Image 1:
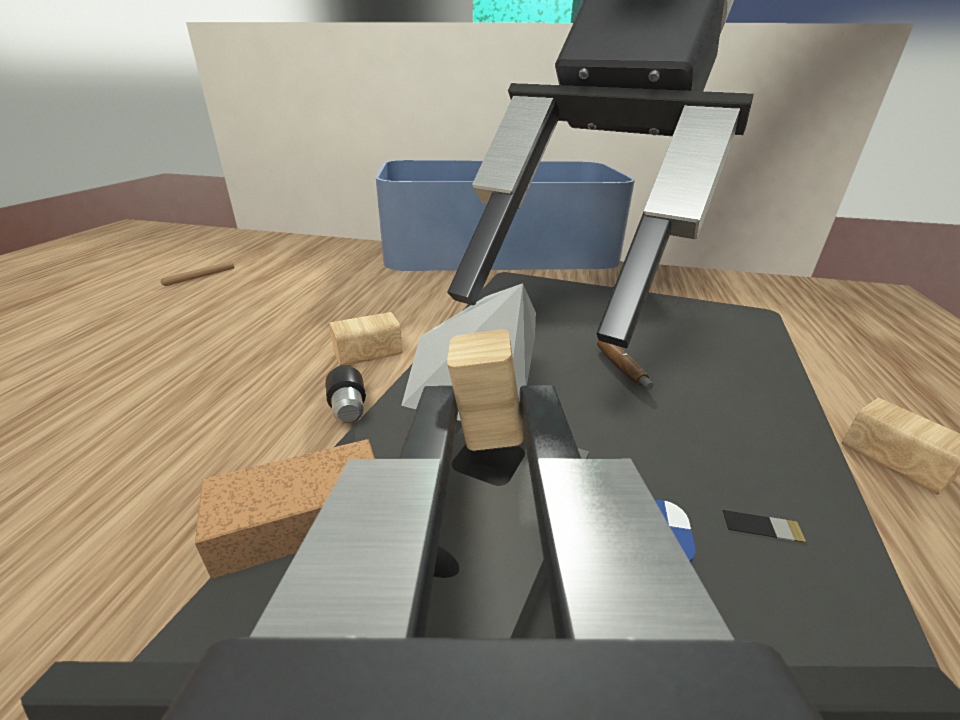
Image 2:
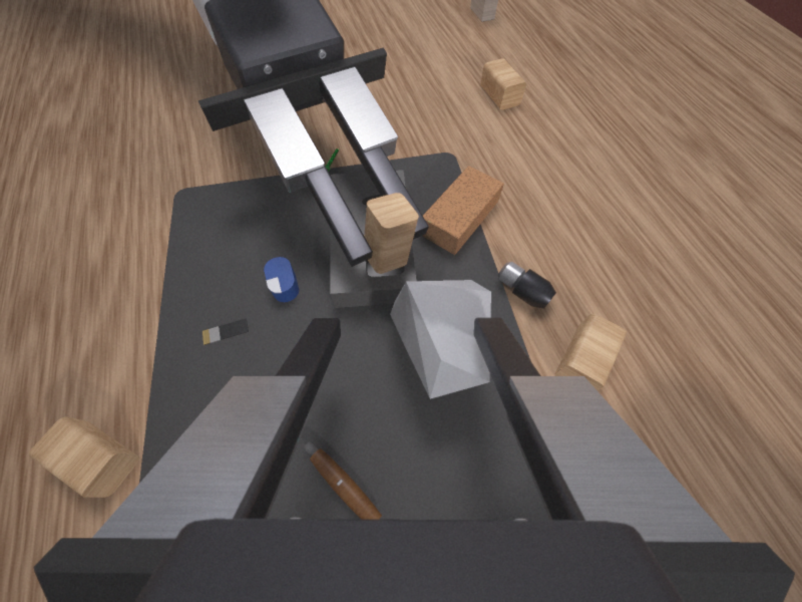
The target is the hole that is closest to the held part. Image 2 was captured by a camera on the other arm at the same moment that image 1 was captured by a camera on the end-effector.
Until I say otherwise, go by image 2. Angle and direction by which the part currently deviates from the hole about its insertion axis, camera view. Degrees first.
25° counterclockwise

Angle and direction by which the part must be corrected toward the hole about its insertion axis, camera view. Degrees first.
25° clockwise

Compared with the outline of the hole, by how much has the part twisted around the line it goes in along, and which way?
Anticlockwise, 25°.

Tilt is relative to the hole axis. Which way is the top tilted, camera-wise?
Away from the camera.

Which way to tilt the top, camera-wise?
Toward the camera.

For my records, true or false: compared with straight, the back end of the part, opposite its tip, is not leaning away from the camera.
False

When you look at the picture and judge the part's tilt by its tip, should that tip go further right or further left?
The tip should go further right.

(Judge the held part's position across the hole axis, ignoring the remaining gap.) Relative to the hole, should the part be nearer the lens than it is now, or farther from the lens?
Farther

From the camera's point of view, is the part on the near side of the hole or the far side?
The near side.
